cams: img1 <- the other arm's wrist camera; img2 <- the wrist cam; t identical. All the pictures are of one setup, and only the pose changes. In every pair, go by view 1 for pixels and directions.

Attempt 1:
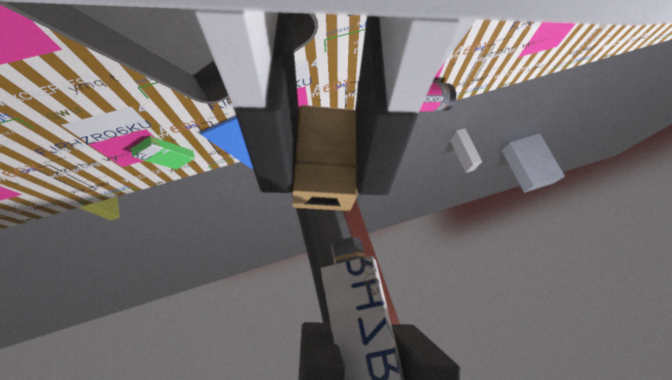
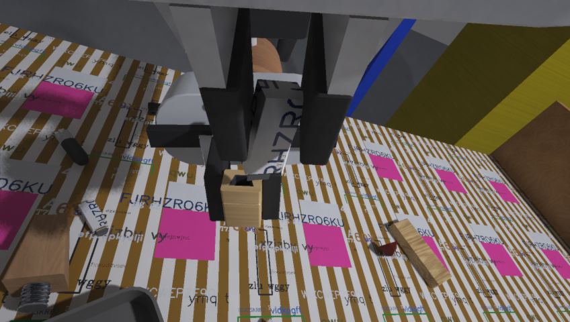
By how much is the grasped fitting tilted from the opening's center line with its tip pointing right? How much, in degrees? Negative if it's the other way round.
-12
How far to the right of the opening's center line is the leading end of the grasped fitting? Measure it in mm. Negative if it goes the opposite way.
5.1
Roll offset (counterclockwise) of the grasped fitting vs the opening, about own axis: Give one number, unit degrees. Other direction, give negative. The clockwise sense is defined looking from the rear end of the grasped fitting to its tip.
20
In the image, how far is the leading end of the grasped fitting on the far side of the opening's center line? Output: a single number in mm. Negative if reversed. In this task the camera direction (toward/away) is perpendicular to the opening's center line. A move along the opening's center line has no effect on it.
5.3
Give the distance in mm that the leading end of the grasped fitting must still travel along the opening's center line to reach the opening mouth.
8.1 mm

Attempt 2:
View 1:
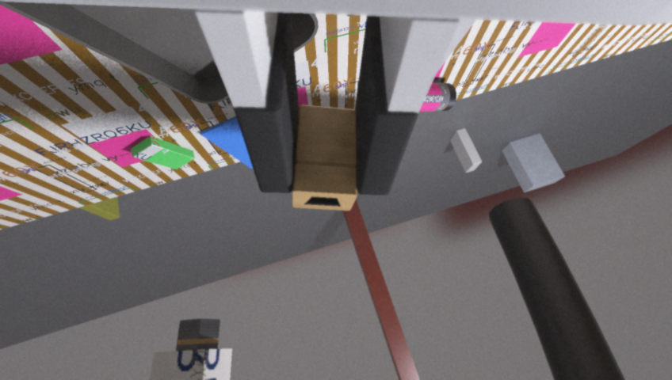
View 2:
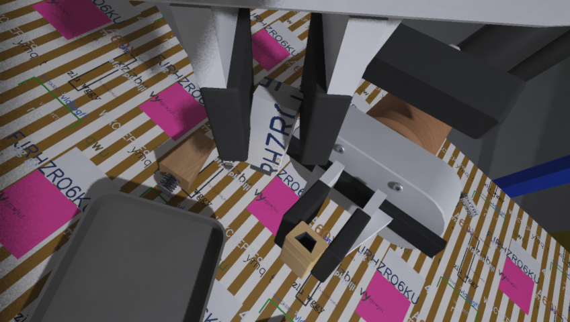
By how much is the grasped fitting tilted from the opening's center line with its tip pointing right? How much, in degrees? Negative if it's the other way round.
-3
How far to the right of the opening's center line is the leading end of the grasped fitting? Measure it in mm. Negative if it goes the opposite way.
-24.9
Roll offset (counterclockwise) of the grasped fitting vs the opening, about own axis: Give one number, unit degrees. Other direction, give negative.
26
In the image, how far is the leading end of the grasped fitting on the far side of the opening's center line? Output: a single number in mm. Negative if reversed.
5.6
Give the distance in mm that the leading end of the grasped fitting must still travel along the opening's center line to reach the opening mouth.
26.9 mm

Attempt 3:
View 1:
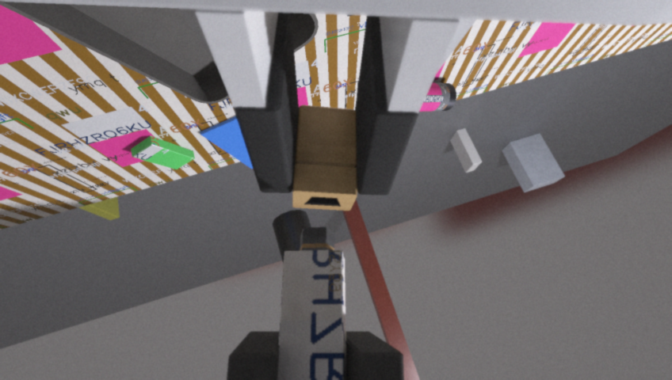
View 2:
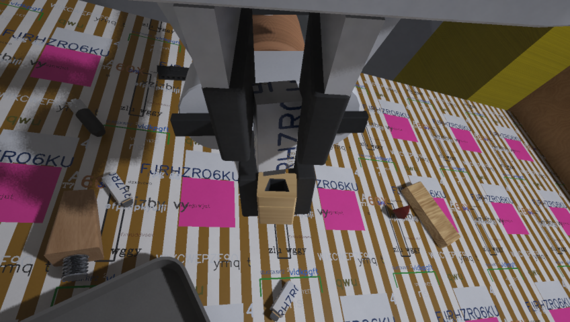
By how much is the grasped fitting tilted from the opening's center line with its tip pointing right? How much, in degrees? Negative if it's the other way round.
-1
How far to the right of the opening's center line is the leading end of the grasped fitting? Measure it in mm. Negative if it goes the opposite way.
-1.5
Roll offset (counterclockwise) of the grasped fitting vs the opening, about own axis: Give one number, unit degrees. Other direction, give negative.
12
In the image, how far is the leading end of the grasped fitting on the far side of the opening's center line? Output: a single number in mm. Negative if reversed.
-1.6
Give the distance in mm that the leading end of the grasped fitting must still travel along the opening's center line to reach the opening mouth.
7.6 mm
